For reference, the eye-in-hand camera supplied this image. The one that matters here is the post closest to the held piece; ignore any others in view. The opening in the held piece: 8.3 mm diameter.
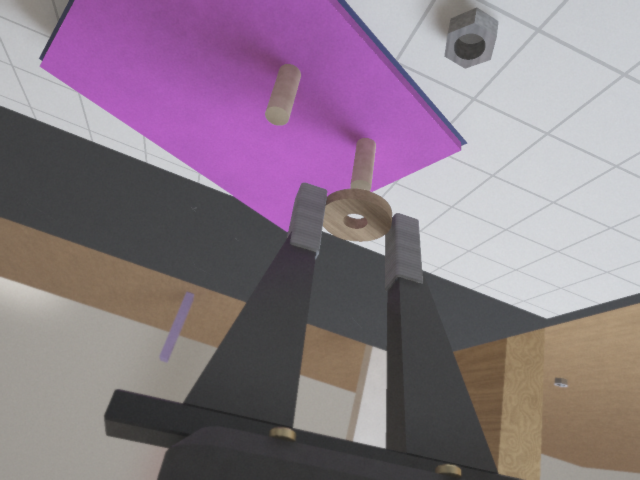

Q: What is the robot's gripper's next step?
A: It's lined up and straight, so slide it straight on.

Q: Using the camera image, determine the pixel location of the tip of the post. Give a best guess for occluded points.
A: [360, 187]

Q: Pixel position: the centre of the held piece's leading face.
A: [356, 211]

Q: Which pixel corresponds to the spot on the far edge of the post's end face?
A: [359, 193]

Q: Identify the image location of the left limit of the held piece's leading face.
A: [321, 206]

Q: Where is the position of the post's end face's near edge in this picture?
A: [361, 180]

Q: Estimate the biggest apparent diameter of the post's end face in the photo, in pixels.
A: 21

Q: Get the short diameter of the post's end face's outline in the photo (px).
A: 14

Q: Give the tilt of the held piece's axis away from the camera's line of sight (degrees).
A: 52.8

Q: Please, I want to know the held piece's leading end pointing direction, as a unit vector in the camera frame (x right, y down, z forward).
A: [0.15, -0.83, 0.54]

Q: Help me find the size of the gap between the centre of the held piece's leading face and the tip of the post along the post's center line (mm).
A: 11.0

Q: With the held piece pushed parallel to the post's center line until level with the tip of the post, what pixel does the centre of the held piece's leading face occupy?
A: [359, 186]

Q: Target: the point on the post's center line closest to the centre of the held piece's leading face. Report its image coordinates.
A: [357, 211]
